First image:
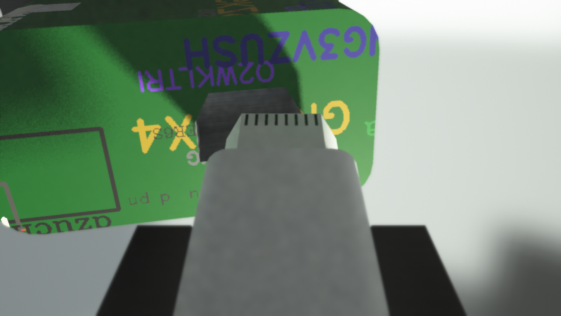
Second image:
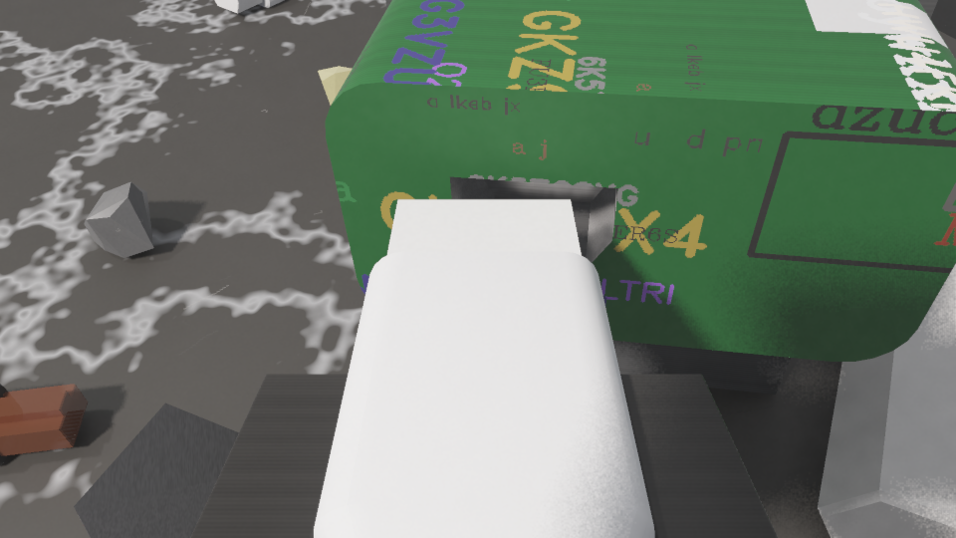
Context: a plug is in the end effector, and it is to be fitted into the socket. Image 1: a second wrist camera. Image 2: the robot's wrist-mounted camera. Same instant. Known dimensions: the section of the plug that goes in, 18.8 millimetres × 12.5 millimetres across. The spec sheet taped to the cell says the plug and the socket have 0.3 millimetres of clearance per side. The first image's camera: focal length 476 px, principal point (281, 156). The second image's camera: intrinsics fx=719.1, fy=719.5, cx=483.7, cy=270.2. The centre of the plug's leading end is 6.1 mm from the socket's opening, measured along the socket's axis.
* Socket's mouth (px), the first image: (249, 124)
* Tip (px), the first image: (281, 144)
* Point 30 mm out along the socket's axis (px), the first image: (273, 215)
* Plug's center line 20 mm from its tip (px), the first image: (281, 224)
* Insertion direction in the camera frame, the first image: [-0.16, -0.44, 0.88]
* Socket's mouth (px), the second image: (532, 226)
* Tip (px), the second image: (484, 246)
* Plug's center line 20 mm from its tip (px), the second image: (484, 366)
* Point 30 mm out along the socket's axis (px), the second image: (495, 437)
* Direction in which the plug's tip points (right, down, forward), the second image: [0.00, -0.58, 0.81]
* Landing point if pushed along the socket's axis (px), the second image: (492, 212)
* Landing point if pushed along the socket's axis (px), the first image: (276, 130)

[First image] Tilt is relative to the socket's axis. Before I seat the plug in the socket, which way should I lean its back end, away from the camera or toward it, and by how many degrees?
Toward the camera, by 6 degrees.

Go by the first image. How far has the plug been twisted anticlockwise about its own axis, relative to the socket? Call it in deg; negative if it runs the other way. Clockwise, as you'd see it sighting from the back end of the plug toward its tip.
-1

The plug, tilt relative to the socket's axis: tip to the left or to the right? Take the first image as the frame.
Right

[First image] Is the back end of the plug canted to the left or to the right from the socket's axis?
Left

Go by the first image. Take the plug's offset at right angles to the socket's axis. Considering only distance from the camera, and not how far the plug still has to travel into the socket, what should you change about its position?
Move it closer to the camera
